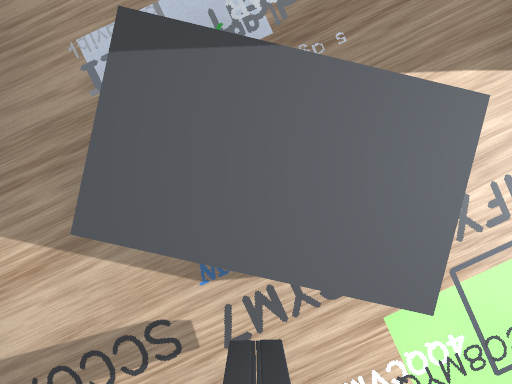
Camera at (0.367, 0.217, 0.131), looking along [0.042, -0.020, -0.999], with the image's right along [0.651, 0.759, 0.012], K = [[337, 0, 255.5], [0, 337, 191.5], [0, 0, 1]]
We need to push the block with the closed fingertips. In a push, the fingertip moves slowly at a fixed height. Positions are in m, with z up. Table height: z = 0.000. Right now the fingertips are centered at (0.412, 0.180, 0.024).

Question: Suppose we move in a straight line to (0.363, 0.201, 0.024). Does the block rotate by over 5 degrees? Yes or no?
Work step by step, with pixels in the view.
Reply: The push goes from (256, 354) to (205, 198).
In the view, it goes mostly up.
The center of mass is at (273, 167).
The push's line passes left of the center of mass.
Pushing up, left of the center of mass, turns it clockwise.
Answer: Yes
